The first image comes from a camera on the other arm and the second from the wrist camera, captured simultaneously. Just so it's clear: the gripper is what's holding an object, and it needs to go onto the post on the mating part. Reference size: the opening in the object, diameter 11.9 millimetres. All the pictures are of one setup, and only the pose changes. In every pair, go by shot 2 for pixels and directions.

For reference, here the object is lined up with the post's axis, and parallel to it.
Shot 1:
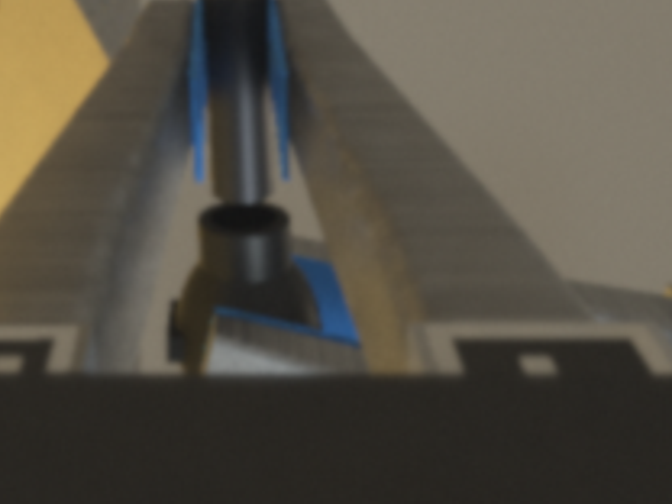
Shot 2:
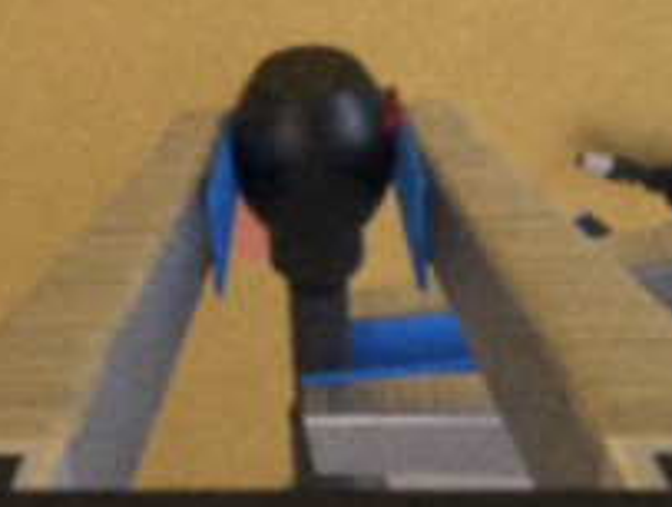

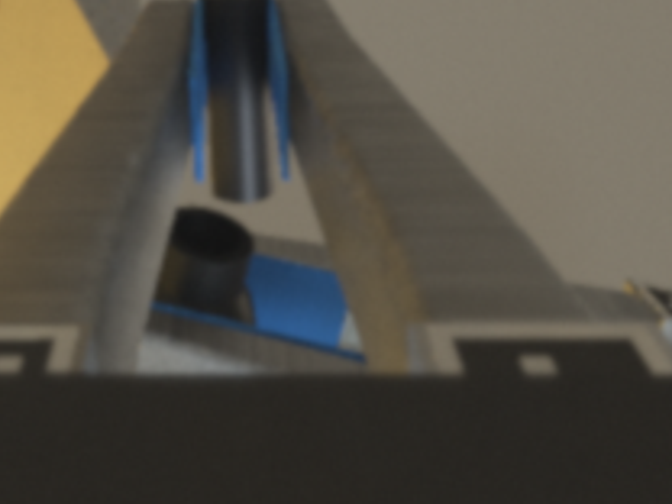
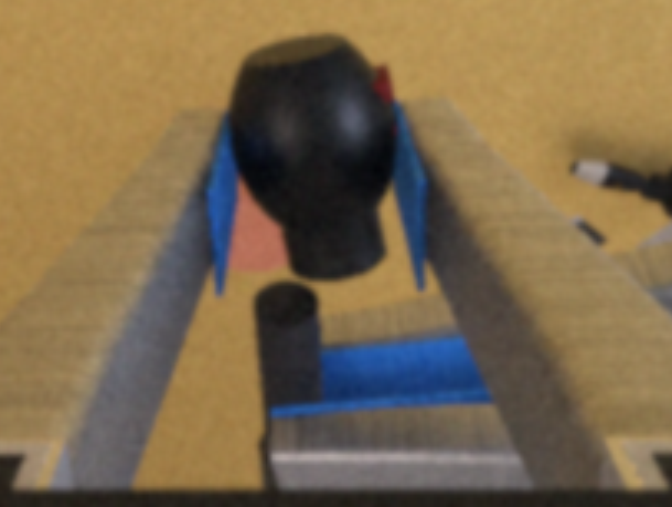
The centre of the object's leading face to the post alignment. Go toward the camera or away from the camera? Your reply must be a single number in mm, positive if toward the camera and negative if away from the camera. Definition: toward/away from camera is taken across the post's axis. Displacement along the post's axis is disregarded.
6

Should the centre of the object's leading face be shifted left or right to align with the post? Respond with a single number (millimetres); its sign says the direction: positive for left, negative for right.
9

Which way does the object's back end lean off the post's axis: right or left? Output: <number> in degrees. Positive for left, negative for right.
9
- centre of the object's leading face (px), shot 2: (337, 259)
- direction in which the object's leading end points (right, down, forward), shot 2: [0.23, 0.93, 0.27]

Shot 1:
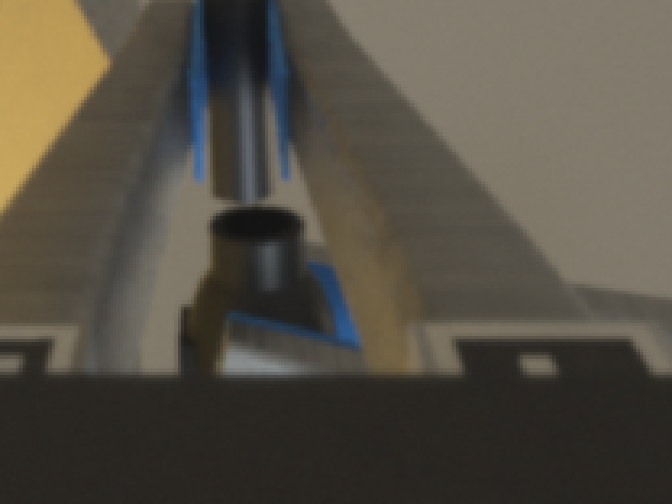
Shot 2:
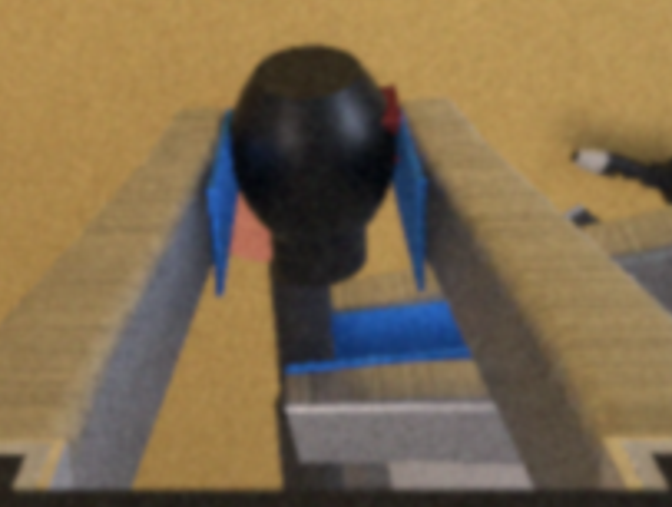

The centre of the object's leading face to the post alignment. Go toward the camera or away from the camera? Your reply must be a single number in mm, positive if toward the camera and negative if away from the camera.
-2

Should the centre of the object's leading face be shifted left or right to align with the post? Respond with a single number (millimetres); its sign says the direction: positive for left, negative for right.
4

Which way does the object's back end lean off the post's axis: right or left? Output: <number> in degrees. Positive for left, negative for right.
1
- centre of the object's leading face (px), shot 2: (319, 255)
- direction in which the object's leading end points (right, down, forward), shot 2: [0.12, 0.84, 0.53]
